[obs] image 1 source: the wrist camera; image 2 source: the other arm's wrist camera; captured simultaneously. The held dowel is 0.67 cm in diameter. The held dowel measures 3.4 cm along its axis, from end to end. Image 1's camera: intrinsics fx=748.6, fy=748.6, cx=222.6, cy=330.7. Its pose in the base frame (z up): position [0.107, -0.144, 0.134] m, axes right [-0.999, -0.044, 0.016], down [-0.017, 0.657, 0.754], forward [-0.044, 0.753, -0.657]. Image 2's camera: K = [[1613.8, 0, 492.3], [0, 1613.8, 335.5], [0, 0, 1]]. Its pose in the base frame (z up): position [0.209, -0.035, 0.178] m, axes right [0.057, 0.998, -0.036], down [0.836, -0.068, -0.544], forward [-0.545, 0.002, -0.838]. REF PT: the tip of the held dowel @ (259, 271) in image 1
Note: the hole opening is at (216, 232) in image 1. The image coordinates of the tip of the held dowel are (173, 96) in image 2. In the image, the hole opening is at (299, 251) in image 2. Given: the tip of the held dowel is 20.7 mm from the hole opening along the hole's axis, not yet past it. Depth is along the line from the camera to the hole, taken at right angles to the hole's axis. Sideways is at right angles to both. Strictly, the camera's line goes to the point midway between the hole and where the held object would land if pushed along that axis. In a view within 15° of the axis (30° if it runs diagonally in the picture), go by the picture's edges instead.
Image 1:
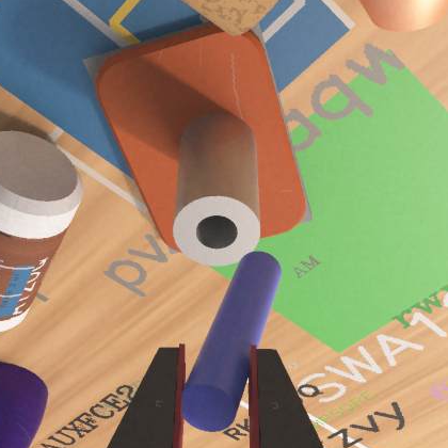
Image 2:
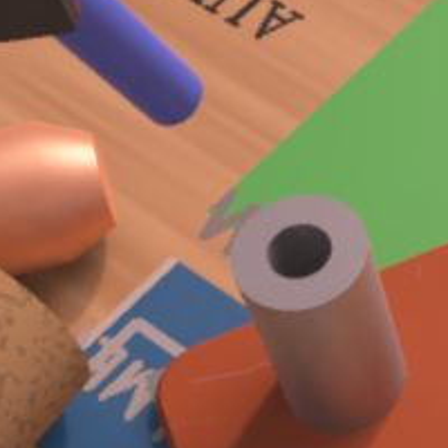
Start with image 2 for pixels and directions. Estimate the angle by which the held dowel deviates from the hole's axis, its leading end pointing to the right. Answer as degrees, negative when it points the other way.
+15
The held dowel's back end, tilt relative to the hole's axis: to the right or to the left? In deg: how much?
15° left
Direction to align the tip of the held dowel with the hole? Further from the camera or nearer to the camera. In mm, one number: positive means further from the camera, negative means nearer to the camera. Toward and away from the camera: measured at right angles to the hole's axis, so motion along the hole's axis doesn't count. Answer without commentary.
-8.8
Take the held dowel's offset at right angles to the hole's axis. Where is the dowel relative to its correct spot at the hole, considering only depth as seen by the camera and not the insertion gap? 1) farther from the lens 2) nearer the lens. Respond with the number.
1
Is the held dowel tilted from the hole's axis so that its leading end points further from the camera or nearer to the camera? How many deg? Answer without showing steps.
9° further
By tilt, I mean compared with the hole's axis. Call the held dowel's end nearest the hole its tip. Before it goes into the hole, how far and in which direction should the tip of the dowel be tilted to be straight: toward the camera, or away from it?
9° toward the camera
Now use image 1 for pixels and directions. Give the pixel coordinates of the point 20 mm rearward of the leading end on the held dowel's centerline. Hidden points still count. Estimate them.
(232, 342)
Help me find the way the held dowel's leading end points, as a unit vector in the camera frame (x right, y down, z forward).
[0.21, -0.52, 0.83]
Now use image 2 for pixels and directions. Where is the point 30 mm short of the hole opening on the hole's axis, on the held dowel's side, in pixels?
(235, 74)
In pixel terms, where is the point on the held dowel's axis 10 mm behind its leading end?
(124, 52)
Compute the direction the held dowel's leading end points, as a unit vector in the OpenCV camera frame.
[0.29, 0.29, 0.91]
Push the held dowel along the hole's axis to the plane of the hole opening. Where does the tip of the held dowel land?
(222, 213)
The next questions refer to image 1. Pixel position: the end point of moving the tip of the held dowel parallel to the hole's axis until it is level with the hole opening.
(256, 192)
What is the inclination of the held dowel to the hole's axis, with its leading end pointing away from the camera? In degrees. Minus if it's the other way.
+13
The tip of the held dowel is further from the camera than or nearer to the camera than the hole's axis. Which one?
Nearer
